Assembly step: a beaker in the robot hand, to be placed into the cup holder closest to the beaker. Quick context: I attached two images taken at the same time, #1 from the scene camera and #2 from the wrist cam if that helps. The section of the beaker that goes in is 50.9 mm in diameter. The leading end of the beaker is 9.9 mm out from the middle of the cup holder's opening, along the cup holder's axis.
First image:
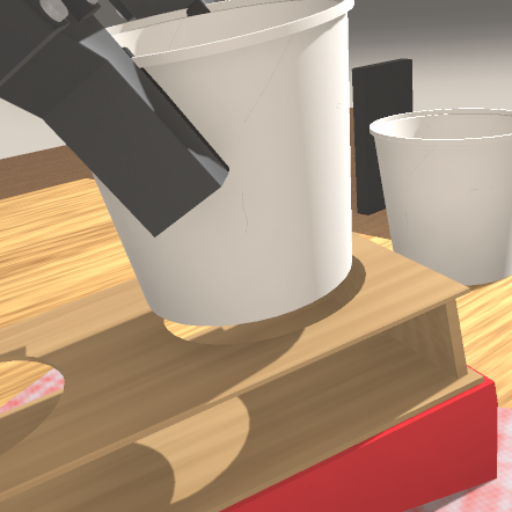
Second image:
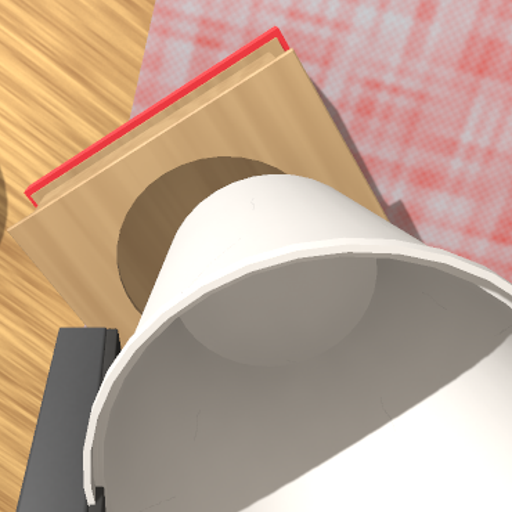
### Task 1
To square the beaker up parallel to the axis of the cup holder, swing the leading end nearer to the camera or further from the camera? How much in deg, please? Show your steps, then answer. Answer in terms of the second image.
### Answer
Leading end at [272, 276]
50 mm back along its center line: [318, 420]
If it were straight, that would be at [317, 430]
The difference has a component of 9.2 px nearer to the camera
At about 4.99 px/mm, that's 9.2 / 4.99 = 1.8 mm
Its rear end leans asin(1.8 / 50) = 2° that way, so its leading end points further from the camera
So: 2° nearer
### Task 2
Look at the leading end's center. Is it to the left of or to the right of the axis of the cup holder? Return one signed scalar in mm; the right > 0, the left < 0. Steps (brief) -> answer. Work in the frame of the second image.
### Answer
Leading end at [272, 276], cup holder at [223, 258]
Gap along the axis ≈ 9.9 mm
Pushed straight in, it lands at [267, 258]
Its miss has a component of 42.9 px to the right
Scale that way ≈ 3.95 px/mm
Offset = 42.9 / 3.95 = 10.9 mm
So: 10.9
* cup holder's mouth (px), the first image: [263, 290]
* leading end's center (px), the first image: [248, 275]
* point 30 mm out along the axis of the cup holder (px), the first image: [236, 183]
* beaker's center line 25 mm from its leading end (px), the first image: [228, 179]
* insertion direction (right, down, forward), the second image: [0.00, -0.37, 0.93]
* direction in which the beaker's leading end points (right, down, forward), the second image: [0.00, -0.33, 0.94]
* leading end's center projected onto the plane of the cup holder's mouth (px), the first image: [257, 310]
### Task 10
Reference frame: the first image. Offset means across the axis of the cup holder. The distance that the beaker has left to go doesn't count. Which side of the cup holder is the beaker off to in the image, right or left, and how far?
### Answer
Left, 2.5 mm
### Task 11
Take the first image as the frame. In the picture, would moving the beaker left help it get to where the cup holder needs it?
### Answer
No
